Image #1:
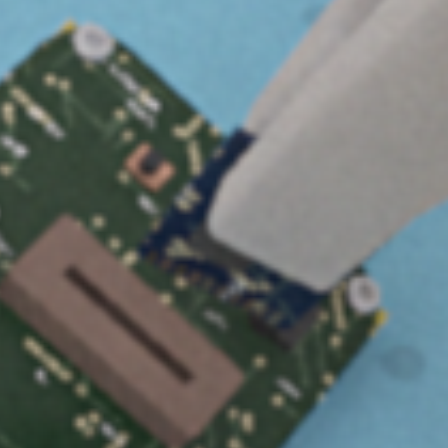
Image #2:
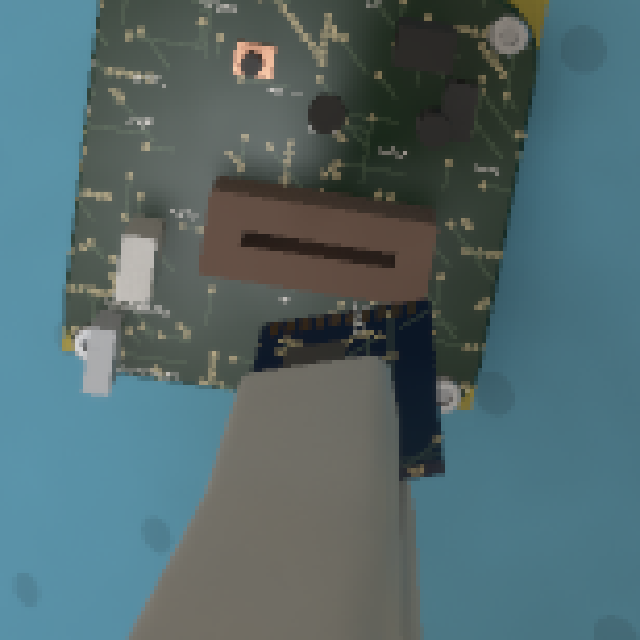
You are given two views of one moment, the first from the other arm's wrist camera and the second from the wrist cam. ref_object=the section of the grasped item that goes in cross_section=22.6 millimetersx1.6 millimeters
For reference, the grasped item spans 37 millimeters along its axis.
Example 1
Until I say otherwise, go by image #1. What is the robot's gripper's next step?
Twist the grasped item 19 degrees clockwise, as seen from its back end. Shift the grasped item 4.2 mm left and 2.6 mm toward the top of the picture. Then slide it straight in.
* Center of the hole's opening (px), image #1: (129,325)
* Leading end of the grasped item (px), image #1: (212,289)
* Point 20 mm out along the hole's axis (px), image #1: (178,271)
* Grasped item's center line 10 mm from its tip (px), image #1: (239,262)
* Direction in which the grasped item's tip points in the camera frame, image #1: [-0.44, 0.27, 0.86]
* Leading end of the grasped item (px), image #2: (346,315)
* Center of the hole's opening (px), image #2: (318,249)
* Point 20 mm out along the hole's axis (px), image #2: (310,306)
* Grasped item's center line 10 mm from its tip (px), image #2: (344,353)
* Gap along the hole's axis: 22.0 mm
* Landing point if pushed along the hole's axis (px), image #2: (350,253)
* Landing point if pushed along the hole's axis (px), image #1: (156,348)
